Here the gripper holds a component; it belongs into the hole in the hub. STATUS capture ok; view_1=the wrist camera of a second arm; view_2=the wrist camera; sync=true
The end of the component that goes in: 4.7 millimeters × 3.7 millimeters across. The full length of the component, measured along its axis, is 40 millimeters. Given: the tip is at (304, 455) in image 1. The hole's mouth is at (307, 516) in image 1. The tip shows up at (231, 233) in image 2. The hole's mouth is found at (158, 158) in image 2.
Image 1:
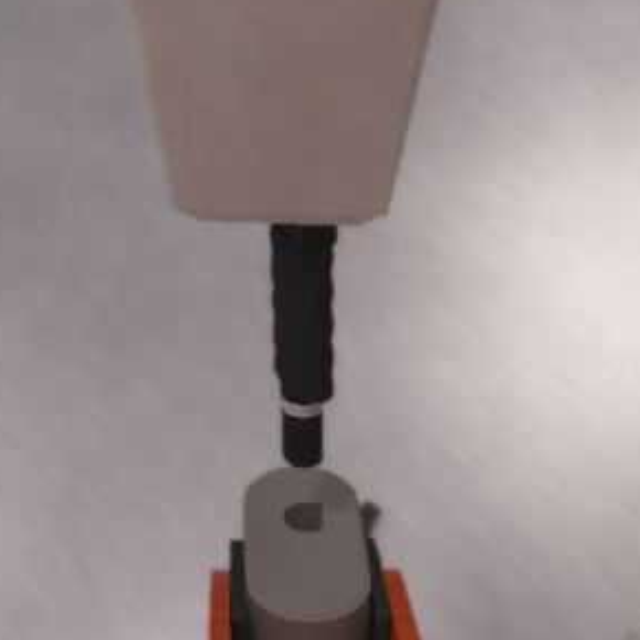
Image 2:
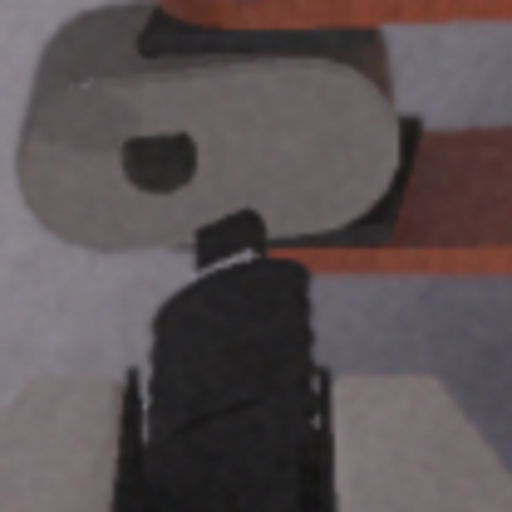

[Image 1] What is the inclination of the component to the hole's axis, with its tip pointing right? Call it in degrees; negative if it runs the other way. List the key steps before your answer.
Tip at (304, 455)
20 mm back along its center line: (301, 284)
If it were straight, that would be at (308, 282)
The difference has a component of 6.4 px left
At about 10.51 px/mm, that's 6.4 / 10.51 = 0.6 mm
Its tail end leans asin(0.6 / 20) = 2° that way, so its tip points right
Final answer: +2
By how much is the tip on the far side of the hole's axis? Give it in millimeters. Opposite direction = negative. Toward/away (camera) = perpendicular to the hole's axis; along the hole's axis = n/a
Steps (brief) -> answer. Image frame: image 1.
Image 1: tip at (304, 455), hole at (307, 516)
Image 2: tip at (231, 233), hole at (158, 158)
Let g be the gap along the axis, d the offset away from image 1's camera, and s the offset to the right in image 1
s ≈ -0.5 mm
In image 1 it looks 6.2 mm out along the axis: 0.79 g + 0.62 d = 6.2
In image 2 it looks 5.1 mm across the axis (right is positive): -0.99 d - 0.15 s = 5.1
Solving: g = 11.8 mm, d = -5.1 mm
Final answer: -5.1
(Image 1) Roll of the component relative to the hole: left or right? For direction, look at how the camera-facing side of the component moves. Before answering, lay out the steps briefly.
Across its tip, its midline runs from (288, 459) to (321, 451)
Matched to the hole, that would run from (286, 455) to (322, 454)
So it's rolled about 19° right
Final answer: right
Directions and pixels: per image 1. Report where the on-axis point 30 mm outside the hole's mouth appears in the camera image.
(313, 274)
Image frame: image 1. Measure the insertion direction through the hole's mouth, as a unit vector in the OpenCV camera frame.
[0.02, 0.87, 0.49]
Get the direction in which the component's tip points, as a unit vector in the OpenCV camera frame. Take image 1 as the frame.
[0.05, 0.87, 0.49]
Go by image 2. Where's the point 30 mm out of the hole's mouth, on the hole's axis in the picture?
(137, 360)
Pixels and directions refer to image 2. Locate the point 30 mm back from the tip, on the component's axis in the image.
(229, 482)
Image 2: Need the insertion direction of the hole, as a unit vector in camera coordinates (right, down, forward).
[0.09, -0.46, 0.88]
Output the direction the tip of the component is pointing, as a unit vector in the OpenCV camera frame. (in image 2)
[0.07, -0.49, 0.87]
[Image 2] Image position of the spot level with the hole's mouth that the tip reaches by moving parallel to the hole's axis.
(233, 161)
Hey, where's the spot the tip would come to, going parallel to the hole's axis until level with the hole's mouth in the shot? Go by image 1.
(302, 545)
